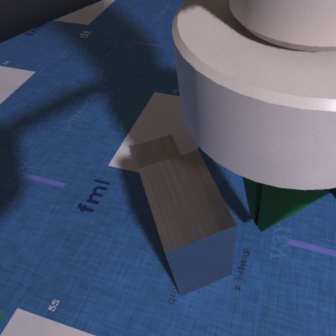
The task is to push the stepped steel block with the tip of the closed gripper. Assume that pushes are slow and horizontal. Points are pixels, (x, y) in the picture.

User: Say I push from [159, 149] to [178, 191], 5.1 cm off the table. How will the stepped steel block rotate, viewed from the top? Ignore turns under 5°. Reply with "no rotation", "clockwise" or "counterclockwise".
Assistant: no rotation
